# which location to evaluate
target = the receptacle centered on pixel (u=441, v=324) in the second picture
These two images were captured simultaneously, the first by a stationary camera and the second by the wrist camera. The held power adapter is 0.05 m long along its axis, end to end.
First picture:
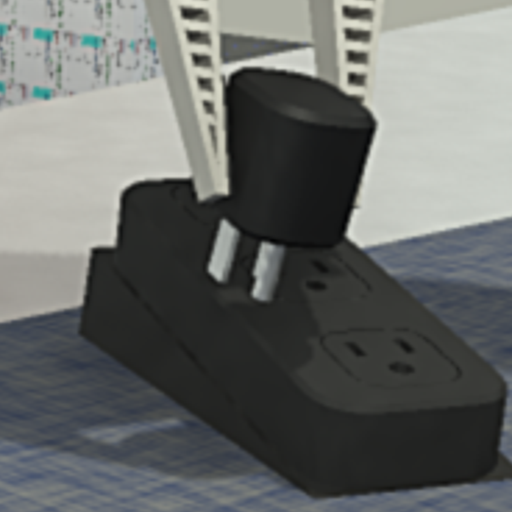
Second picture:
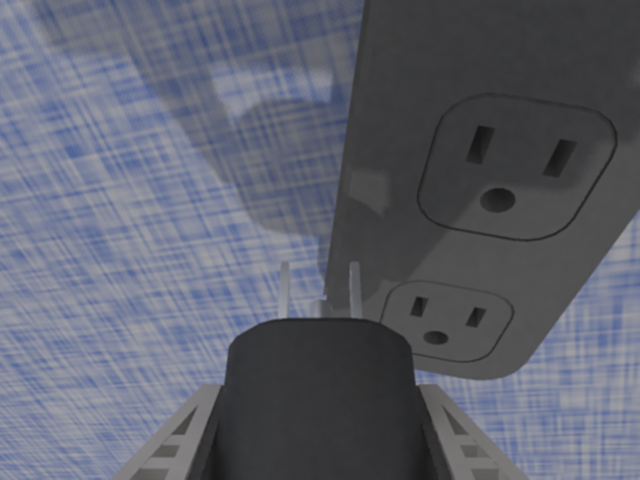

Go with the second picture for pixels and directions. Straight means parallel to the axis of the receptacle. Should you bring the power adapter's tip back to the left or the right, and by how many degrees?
The right, 10°

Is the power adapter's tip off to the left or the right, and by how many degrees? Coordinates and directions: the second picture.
The left, 10°

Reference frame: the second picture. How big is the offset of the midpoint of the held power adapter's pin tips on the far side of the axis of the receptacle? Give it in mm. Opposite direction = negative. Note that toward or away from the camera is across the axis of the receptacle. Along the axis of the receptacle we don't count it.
-23

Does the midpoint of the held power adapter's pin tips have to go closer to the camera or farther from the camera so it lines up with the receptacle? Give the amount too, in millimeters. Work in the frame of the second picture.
23 mm farther

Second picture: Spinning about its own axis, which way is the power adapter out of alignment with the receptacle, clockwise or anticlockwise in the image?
It's out anticlockwise.

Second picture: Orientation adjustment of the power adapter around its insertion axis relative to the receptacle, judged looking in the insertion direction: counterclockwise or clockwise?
clockwise
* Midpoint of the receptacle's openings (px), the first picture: [389, 357]
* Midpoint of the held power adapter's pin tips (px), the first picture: [249, 288]
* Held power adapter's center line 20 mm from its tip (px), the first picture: [271, 209]
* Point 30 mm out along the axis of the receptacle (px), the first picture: [405, 237]
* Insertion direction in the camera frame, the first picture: [-0.09, 0.96, 0.26]
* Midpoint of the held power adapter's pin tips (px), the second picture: [319, 287]
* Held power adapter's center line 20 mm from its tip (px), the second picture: [319, 382]
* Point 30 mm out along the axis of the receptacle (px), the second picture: [437, 453]
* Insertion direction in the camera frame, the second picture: [0.17, -0.74, 0.65]
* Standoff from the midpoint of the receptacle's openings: 10 mm
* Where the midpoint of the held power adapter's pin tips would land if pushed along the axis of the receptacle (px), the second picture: [328, 247]
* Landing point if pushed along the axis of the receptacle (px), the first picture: [245, 329]

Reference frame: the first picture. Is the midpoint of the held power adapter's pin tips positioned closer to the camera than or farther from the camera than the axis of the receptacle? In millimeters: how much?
4 mm farther

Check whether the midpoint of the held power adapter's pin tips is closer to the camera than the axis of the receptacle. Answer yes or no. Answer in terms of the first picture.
No
